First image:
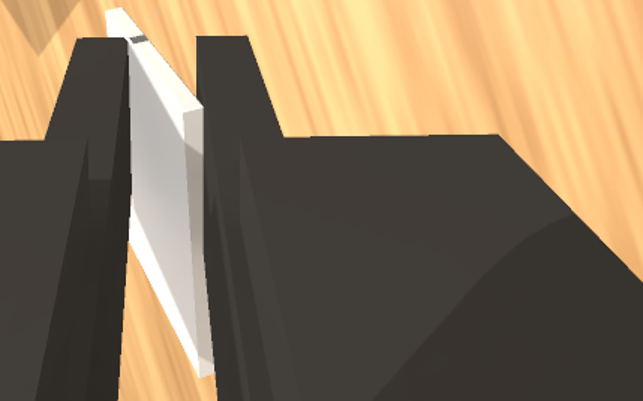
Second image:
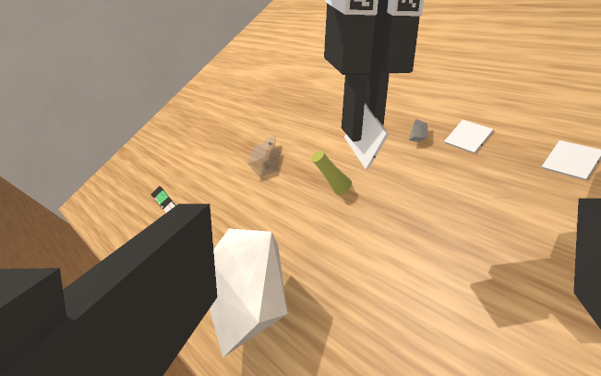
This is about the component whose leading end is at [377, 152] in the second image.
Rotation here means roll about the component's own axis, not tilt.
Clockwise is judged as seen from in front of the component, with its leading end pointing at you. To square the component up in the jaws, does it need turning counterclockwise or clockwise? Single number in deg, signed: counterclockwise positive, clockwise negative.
20

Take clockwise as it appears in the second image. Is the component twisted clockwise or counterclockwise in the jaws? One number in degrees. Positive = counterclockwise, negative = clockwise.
-20

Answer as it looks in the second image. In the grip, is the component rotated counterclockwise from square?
No

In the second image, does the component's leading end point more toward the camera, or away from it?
Toward
